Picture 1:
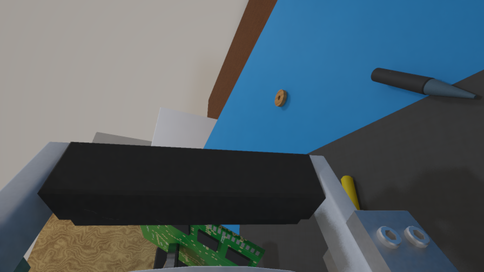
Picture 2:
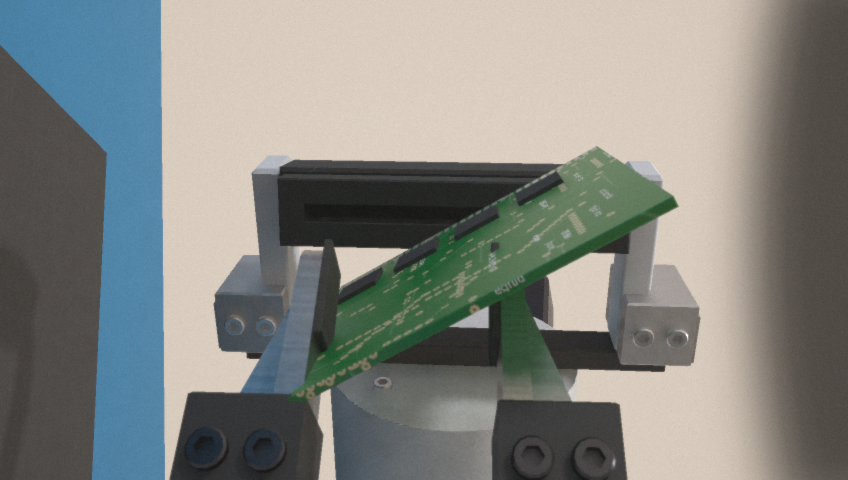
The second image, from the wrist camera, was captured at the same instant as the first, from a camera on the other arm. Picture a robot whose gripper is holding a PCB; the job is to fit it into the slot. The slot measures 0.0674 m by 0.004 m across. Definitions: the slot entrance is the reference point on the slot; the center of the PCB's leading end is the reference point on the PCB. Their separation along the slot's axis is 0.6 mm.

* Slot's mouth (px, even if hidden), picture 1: x=196, y=205
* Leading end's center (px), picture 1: x=188, y=208
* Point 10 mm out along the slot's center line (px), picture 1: x=196, y=217
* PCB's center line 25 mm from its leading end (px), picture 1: x=188, y=234
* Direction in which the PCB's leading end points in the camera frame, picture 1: [0.16, -0.72, -0.68]
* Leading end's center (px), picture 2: x=466, y=221
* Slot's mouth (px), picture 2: x=452, y=216
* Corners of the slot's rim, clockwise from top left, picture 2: x=303, y=204, x=605, y=210, x=604, y=227, x=304, y=221
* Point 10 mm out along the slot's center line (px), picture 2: x=451, y=224
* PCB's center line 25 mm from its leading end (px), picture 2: x=463, y=246
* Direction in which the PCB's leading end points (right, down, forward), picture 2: [0.07, -0.22, 0.97]
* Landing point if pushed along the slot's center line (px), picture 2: x=466, y=220
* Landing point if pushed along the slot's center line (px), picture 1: x=188, y=207
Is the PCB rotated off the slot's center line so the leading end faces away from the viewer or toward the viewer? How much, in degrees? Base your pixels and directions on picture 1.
0 degrees
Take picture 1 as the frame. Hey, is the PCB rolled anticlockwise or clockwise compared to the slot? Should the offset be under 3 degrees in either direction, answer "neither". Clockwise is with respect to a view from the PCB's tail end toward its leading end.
Anticlockwise
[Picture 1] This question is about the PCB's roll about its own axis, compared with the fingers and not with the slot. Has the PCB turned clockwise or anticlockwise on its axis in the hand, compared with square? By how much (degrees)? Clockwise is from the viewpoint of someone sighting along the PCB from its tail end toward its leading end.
Anticlockwise, 30 degrees
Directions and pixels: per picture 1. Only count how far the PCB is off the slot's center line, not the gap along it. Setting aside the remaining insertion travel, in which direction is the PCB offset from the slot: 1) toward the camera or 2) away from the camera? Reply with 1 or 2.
1
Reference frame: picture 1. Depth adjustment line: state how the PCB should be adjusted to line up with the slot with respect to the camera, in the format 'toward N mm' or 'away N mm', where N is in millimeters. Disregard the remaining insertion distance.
away 1 mm
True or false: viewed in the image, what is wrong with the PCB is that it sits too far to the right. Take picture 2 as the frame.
True
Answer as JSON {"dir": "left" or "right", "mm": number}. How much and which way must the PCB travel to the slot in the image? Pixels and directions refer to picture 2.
{"dir": "left", "mm": 3}
